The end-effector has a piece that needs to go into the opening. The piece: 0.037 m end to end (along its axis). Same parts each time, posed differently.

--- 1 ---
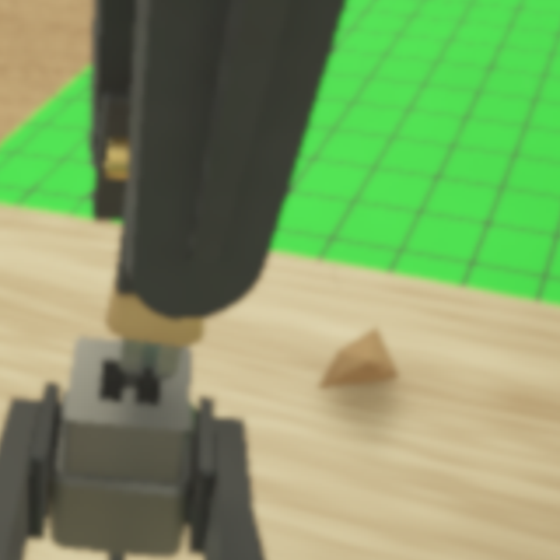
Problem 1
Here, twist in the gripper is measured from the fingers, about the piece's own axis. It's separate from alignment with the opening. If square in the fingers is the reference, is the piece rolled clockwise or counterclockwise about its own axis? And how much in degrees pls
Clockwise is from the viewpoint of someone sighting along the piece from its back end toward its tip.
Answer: 18° clockwise

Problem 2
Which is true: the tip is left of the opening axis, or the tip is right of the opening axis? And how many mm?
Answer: 2 mm right

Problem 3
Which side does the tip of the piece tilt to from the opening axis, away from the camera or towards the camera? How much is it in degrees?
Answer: 0°

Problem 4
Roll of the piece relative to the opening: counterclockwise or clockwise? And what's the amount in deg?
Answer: 2° clockwise

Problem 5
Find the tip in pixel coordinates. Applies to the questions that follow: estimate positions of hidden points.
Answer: (148, 363)

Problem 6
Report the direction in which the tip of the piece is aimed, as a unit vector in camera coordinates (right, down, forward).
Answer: [-0.13, 0.75, 0.64]

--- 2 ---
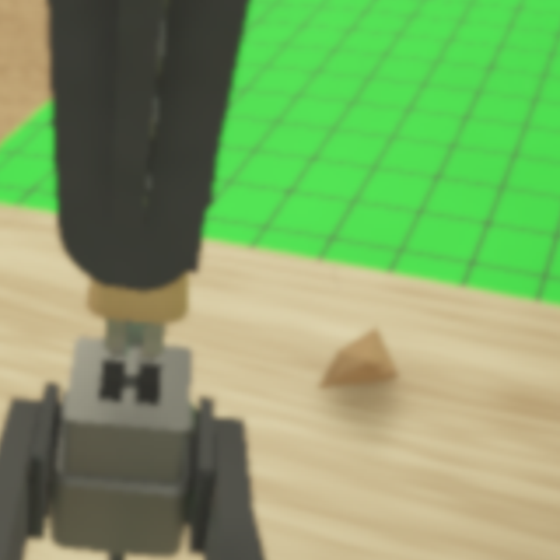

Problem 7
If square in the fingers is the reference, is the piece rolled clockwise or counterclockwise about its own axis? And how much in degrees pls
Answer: 6° counterclockwise

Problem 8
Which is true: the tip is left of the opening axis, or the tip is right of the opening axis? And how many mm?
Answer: 0 mm

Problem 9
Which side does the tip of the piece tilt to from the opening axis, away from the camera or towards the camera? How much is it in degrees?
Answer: 0°

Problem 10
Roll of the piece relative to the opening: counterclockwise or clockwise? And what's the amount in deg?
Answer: 0°

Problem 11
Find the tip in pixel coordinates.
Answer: (134, 344)

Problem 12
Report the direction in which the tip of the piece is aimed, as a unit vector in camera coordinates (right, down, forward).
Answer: [-0.09, 0.75, 0.65]

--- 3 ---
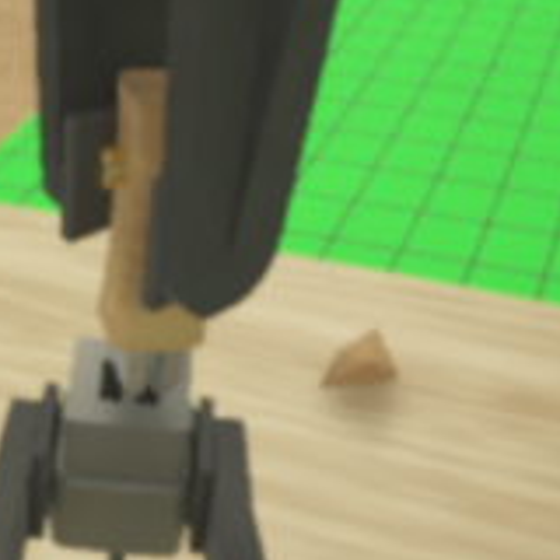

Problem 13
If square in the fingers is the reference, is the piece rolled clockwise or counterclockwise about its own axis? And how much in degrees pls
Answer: 26° clockwise

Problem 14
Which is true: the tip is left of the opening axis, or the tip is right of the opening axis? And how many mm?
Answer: 2 mm right

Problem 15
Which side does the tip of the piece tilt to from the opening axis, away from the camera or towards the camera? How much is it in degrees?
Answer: 8° towards

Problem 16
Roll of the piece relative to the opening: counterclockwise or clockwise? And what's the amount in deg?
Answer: 17° counterclockwise

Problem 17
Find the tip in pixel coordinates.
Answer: (143, 382)

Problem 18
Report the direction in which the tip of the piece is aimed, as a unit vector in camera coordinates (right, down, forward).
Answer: [-0.11, 0.83, 0.54]

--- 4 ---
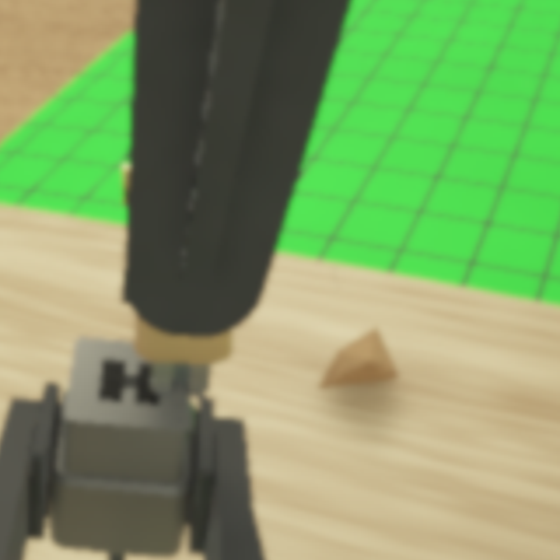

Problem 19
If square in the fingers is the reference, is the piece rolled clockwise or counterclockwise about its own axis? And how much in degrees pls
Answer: 0°

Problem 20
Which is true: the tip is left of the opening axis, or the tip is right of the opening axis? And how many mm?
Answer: 6 mm right

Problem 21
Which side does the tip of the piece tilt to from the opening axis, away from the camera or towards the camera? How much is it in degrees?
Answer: 0°

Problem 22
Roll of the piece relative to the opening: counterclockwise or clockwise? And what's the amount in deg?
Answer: 2° counterclockwise

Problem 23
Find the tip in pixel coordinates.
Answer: (179, 382)

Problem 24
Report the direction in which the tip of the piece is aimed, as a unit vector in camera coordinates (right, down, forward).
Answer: [-0.05, 0.76, 0.65]
